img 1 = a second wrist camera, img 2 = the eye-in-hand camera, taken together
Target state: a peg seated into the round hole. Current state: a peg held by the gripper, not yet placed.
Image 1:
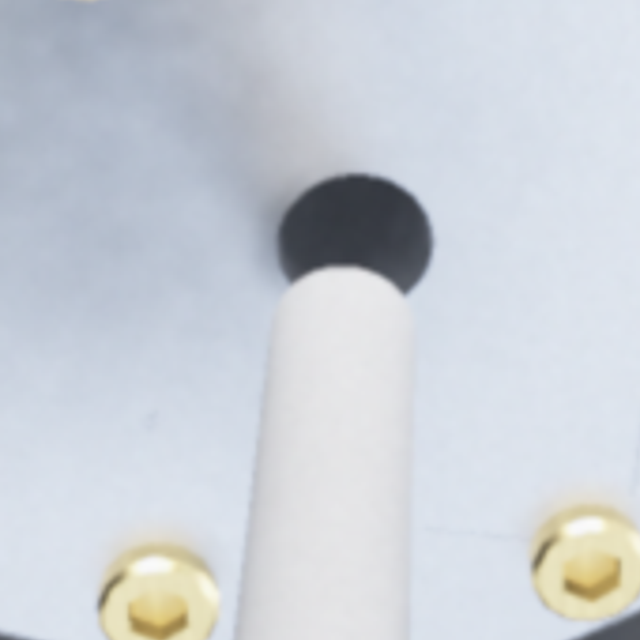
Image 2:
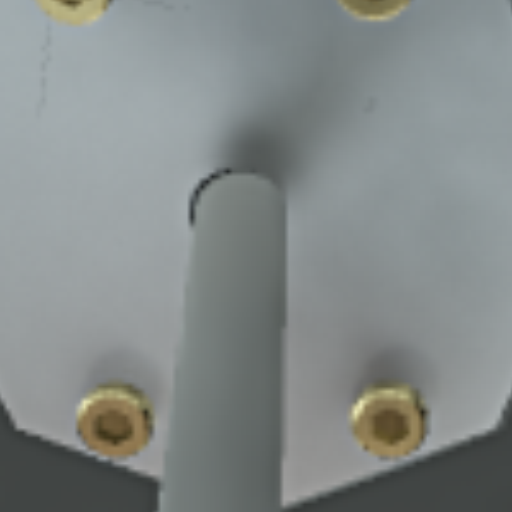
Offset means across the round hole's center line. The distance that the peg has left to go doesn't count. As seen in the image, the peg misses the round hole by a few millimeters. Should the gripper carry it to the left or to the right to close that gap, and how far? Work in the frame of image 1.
To the right, 1 mm
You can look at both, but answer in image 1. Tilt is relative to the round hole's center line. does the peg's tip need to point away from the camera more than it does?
no
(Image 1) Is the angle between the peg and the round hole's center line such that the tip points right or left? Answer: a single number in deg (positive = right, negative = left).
5
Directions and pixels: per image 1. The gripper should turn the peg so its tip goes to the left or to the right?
So the tip goes to the left.
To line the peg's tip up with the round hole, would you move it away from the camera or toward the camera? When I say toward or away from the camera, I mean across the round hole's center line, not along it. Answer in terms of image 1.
Toward
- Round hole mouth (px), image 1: (355, 244)
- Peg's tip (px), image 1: (343, 334)
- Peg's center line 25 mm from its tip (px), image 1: (326, 579)
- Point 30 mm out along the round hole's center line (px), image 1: (399, 546)
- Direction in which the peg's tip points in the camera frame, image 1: [-0.03, -0.42, 0.91]
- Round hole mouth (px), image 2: (237, 215)
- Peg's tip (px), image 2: (241, 214)
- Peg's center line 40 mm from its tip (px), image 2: (221, 489)
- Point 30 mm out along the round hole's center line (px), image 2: (184, 380)
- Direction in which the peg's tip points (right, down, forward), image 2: [-0.03, -0.42, 0.91]
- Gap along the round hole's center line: 5 mm
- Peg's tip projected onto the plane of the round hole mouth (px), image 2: (249, 189)
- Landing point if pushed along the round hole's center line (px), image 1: (337, 286)
